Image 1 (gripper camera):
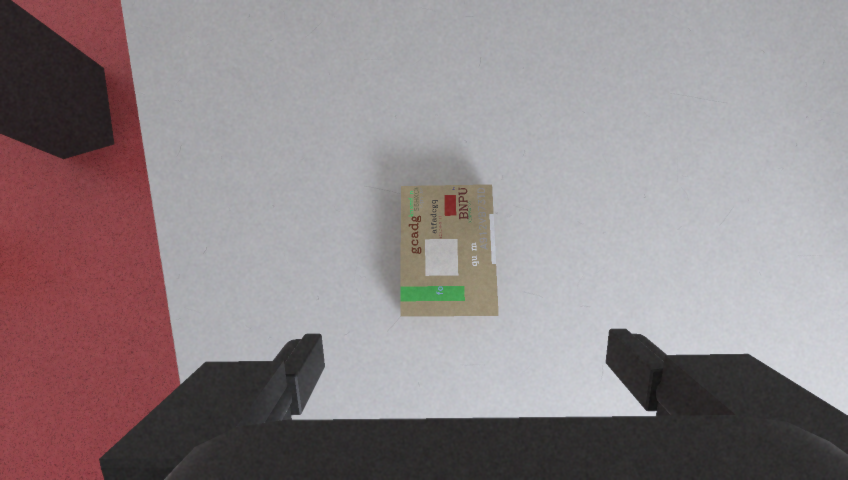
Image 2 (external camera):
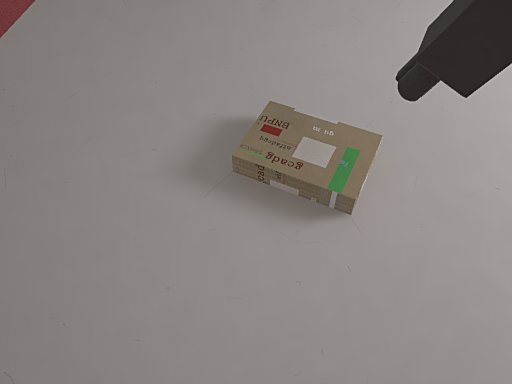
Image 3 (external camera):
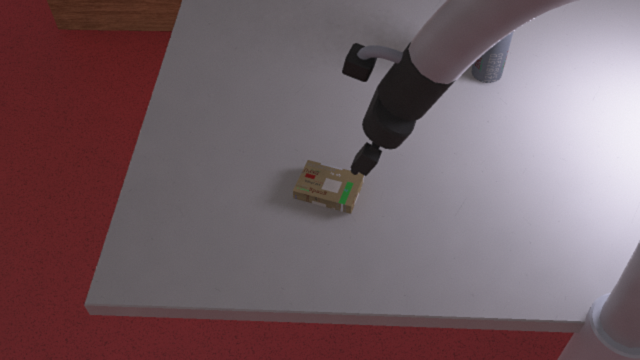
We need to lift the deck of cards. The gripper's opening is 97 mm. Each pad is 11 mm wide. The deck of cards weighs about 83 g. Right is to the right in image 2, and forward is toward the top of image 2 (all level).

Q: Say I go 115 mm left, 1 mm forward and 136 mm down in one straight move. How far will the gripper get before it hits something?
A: About 137 mm
